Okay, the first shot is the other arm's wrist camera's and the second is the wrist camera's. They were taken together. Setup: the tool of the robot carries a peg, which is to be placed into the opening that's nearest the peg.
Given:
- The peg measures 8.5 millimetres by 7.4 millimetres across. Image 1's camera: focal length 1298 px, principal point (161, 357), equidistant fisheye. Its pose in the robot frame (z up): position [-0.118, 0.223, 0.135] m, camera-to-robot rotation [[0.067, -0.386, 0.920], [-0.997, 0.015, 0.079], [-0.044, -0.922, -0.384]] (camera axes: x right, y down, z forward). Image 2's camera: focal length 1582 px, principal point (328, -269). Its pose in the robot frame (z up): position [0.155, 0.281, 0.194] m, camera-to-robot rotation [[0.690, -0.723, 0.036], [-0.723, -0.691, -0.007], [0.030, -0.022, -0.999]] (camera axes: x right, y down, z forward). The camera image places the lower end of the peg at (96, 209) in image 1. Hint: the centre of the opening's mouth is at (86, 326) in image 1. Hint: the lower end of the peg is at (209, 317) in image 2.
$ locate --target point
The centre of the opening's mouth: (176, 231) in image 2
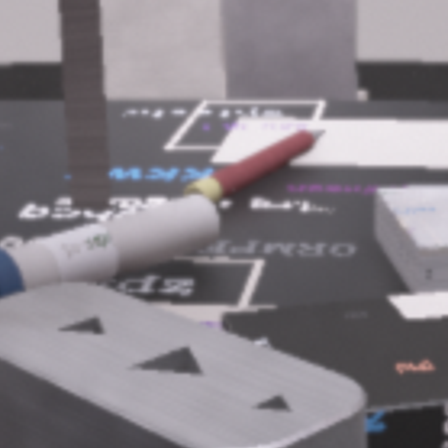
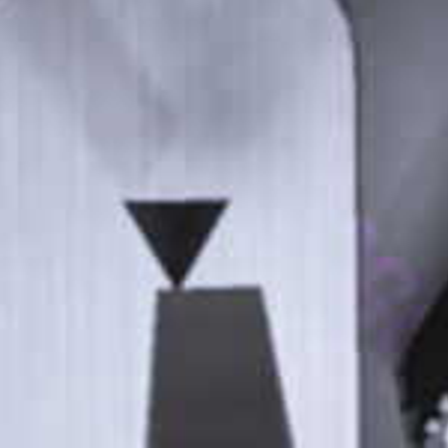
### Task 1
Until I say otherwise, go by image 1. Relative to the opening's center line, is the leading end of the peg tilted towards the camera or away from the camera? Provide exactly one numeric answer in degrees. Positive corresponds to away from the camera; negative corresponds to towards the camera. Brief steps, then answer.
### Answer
If it were straight, the peg would be seen about 74° from end-on
It's seen about 80° from end-on
Its back end leans 80 - 74 = 6° away from the camera, so its leading end points towards the camera
Final answer: -6
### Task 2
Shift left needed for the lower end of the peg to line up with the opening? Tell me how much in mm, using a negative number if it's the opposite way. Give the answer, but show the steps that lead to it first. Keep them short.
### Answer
Leading end at (96, 209), opening at (86, 326)
Gap along the axis ≈ 22.9 mm
Pushed straight in, it lands at (103, 321)
Its miss has a component of 17.3 px right
Scale that way ≈ 5.09 px/mm
Offset = 17.3 / 5.09 = 3.4 mm
Final answer: 3.4
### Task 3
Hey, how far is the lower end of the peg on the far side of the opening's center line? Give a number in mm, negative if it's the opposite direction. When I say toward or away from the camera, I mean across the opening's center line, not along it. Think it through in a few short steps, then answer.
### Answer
Image 1: leading end at (96, 209), opening at (86, 326)
Image 2: leading end at (209, 317), opening at (176, 231)
Let g be the gap along the axis, d the offset away from image 1's camera, and s the offset to the right in image 1
s ≈ 3.4 mm
In image 1 it looks 22.2 mm out along the axis: 0.93 g + 0.36 d = 22.2
In image 2 it looks 5.8 mm out along the axis: 0.29 g - 0.88 d + 0.38 s = 5.8
Solving: g = 22.9 mm, d = 2.4 mm
Final answer: 2.4
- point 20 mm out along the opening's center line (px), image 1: (80, 228)
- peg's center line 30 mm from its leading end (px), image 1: (87, 51)
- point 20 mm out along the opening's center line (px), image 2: (160, 304)
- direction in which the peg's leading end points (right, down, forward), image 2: [-0.09, 0.10, 0.99]
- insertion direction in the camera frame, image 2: [-0.03, 0.02, 1.00]
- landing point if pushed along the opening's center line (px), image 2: (220, 232)
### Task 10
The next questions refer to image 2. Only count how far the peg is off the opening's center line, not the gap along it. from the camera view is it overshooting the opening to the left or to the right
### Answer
to the right
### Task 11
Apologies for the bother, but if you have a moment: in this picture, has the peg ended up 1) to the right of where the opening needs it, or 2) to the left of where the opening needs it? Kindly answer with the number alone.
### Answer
1
